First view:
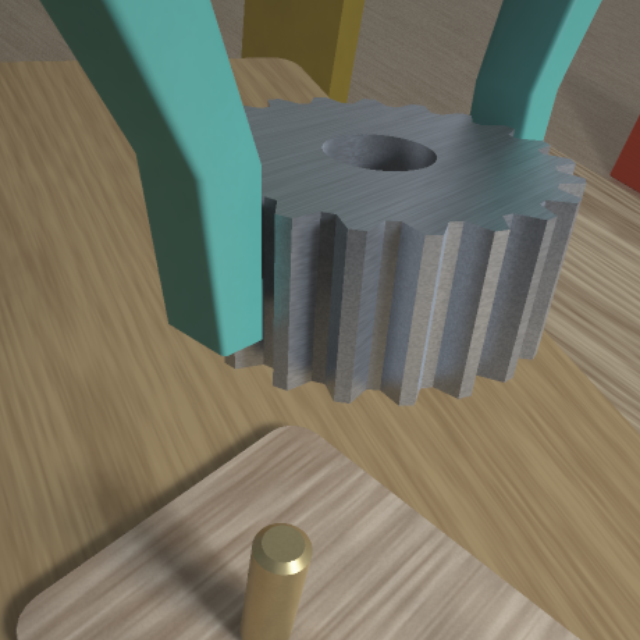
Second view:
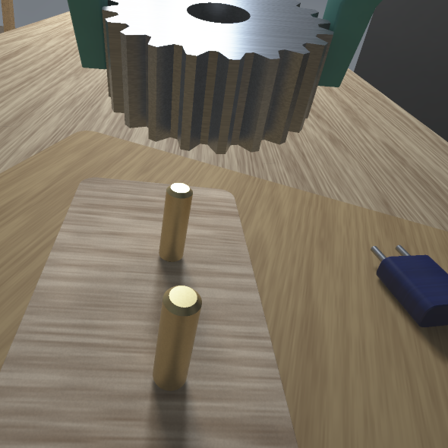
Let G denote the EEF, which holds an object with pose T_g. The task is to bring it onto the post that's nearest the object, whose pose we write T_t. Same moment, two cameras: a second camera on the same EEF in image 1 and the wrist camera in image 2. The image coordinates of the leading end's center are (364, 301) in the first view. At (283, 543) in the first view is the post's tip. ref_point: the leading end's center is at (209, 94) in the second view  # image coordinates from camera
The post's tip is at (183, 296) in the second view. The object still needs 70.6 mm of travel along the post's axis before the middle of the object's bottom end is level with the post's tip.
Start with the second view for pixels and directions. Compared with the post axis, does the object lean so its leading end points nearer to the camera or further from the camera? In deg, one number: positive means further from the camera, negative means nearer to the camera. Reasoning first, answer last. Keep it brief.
Leading end at (209, 94)
20 mm back along its center line: (217, 18)
If it were straight, that would be at (222, 15)
The difference has a component of 1.9 px nearer to the camera
At about 0.47 px/mm, that's 1.9 / 0.47 = 4.0 mm
Its back end leans asin(4.0 / 20) = 12° that way, so its leading end points further from the camera
=> 12

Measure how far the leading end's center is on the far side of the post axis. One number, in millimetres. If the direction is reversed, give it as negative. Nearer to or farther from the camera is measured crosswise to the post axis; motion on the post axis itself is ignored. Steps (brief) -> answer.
The second view: leading end at (209, 94), post at (183, 296)
The first view: leading end at (364, 301), post at (283, 543)
Let g be the gap along the axis, d the offset away from the second view's camera, and s the offset to the right in the second view
s ≈ -2.1 mm
In the second view it looks 51.8 mm out along the axis: 0.69 g + 0.72 d + 0.01 s = 51.8
In the first view it looks 37.3 mm out along the axis: 0.54 g - 0.56 d - 0.63 s = 37.3
Solving: g = 70.9 mm, d = 4.1 mm
=> 4.1

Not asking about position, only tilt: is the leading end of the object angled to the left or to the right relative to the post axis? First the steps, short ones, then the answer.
Leading end at (209, 94)
20 mm back along its center line: (217, 18)
If it were straight, that would be at (222, 15)
The difference has a component of 3.5 px to the left
At about 4.19 px/mm, that's 3.5 / 4.19 = 0.8 mm
Its back end leans asin(0.8 / 20) = 2° that way, so its leading end points to the right
=> Right
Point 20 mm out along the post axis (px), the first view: (294, 490)
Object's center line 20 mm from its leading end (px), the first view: (378, 162)
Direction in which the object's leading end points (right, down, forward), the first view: [-0.08, 0.76, 0.64]
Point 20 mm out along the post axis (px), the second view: (190, 251)
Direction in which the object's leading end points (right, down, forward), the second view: [-0.08, 0.76, 0.64]
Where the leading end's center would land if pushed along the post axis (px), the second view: (178, 286)
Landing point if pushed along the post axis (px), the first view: (302, 551)

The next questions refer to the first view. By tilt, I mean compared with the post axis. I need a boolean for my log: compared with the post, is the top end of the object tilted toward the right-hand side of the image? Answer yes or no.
no

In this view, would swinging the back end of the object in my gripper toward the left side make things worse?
Yes
